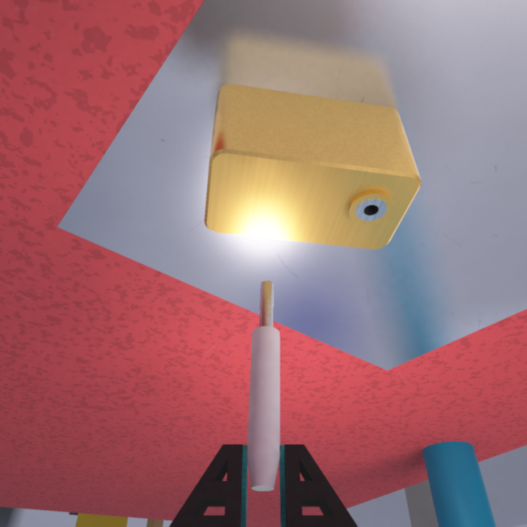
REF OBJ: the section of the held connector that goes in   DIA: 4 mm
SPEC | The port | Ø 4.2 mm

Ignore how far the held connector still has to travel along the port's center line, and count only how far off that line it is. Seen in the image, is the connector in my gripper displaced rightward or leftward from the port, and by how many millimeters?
Leftward, 32.8 mm

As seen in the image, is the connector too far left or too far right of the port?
Too far left

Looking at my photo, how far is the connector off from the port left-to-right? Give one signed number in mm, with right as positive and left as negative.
-32.8 mm

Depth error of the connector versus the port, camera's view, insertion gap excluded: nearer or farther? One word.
farther

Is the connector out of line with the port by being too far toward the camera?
No
